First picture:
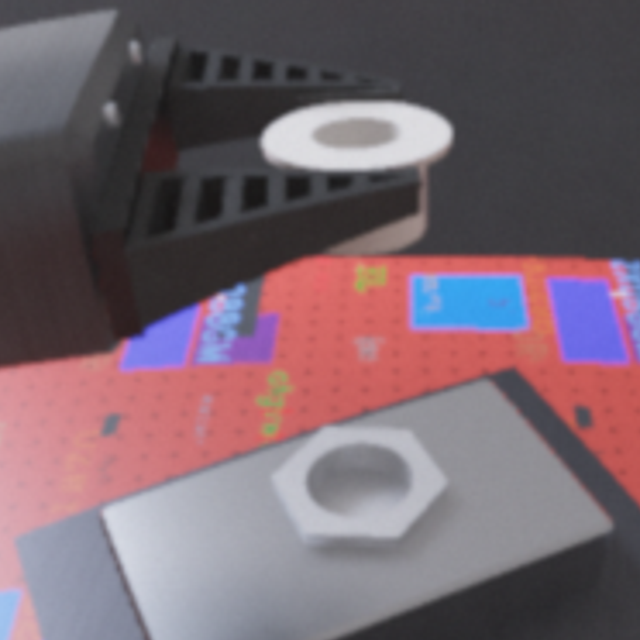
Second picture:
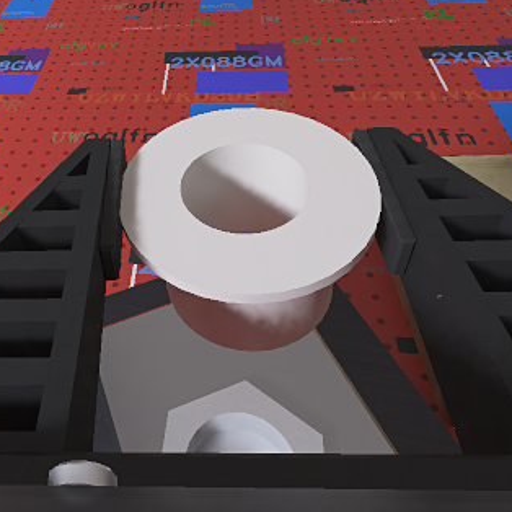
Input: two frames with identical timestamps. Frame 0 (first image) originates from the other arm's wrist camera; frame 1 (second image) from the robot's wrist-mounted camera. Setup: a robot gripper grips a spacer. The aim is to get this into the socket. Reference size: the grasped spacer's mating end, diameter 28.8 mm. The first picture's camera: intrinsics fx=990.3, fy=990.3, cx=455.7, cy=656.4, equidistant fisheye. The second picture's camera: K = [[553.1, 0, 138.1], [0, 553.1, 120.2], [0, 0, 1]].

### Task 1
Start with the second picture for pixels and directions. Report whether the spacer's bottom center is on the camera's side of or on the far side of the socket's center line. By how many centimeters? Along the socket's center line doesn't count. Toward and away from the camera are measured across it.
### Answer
0.27 cm to the far side

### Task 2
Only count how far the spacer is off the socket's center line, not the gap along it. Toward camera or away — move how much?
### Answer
2.7 mm toward the camera.

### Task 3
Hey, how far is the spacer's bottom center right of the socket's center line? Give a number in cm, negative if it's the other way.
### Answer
0.03

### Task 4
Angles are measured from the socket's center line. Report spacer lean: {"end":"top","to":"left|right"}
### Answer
{"end":"top","to":"left"}

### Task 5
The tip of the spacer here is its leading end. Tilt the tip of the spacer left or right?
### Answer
Left
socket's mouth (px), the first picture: (359, 478)
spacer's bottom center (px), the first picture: (359, 225)
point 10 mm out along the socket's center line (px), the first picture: (357, 452)
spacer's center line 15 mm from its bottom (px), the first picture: (357, 164)
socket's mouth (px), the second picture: (240, 470)
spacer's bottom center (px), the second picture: (247, 274)
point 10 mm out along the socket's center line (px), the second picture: (241, 454)
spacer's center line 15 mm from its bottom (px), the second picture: (244, 217)
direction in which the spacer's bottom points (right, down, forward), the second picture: [0.15, 0.78, 0.61]
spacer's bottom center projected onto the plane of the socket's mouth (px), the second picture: (242, 459)
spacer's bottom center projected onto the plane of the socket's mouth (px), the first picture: (369, 479)

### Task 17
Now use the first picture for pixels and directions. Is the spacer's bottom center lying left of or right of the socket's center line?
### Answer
right

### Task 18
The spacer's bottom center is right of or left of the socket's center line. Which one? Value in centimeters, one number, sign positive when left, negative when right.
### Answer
-0.27
